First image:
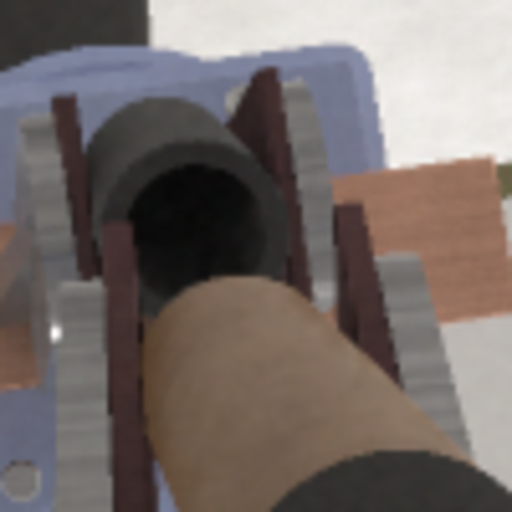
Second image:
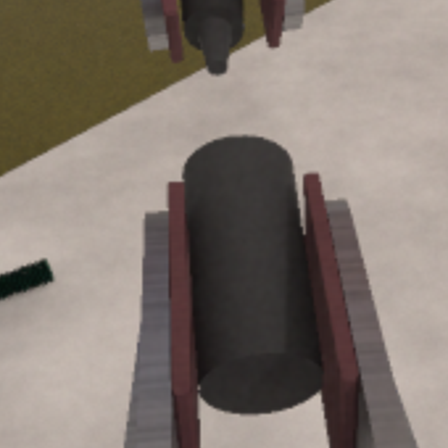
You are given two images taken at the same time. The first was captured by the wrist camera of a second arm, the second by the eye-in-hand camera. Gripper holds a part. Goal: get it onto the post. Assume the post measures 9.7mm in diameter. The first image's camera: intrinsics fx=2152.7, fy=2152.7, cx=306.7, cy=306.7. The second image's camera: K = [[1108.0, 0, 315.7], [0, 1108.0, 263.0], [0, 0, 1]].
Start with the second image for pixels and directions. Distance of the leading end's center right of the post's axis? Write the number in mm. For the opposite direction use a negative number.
1.6
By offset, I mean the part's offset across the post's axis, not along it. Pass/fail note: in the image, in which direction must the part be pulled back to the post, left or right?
Left
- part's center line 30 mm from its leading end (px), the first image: (164, 181)
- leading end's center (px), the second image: (237, 170)
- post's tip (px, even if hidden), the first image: (203, 324)
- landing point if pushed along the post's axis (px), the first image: (219, 263)
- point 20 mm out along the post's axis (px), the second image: (226, 176)
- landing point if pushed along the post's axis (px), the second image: (230, 89)
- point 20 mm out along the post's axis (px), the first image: (175, 282)
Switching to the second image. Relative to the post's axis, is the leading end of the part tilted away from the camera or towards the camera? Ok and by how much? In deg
towards, 2°
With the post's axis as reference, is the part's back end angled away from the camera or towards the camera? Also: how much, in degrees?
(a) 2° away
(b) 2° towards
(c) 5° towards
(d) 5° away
a
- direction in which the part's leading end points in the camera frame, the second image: [-0.13, -0.82, 0.56]
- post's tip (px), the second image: (217, 68)
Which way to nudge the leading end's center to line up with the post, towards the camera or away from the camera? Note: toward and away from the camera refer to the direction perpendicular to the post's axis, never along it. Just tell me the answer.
towards
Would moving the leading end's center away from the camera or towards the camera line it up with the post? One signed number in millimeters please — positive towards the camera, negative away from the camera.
4.2
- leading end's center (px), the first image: (195, 235)
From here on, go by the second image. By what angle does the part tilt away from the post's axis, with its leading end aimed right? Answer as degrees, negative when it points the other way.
-1
